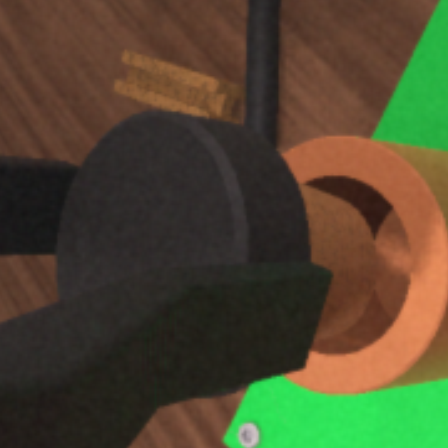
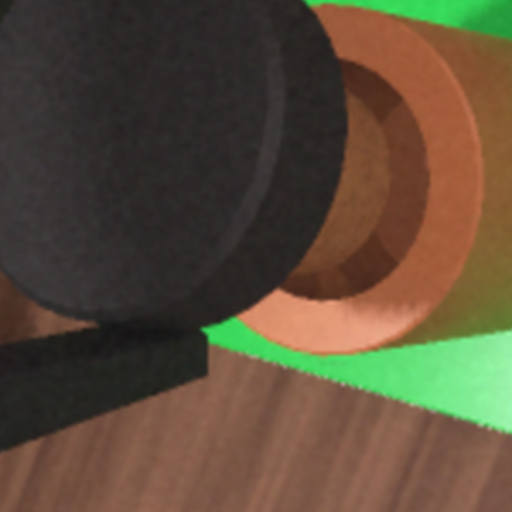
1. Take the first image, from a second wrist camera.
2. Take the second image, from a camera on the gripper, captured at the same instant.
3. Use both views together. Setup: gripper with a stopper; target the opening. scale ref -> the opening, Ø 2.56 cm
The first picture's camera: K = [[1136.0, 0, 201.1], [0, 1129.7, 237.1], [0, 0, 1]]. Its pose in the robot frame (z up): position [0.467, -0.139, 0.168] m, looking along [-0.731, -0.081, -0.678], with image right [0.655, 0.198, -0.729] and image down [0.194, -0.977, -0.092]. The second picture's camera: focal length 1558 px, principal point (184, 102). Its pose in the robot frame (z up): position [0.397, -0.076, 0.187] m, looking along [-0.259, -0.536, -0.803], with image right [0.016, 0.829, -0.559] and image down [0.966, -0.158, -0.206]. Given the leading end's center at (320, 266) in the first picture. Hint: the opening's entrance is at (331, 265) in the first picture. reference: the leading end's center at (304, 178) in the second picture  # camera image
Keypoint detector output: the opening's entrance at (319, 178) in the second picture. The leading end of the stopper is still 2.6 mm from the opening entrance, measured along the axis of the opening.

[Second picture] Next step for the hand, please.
Swing the stopper's tail end 8 deg toward the bottom of the picture, pivoting on its leading end. Then slide it straight in.
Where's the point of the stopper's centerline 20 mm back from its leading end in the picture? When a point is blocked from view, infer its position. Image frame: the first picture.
(217, 259)
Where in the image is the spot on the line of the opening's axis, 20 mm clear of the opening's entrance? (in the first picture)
(245, 265)
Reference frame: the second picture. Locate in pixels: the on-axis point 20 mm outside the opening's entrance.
(210, 174)
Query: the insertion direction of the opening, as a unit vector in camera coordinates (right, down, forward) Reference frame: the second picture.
[0.59, 0.06, 0.81]
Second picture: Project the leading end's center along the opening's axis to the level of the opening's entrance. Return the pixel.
(317, 178)
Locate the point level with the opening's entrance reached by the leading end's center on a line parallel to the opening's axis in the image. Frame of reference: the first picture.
(330, 266)
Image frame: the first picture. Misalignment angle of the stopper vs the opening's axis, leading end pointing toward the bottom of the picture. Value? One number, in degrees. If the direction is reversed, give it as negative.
3
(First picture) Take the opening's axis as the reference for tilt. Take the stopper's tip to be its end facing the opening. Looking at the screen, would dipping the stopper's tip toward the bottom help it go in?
No
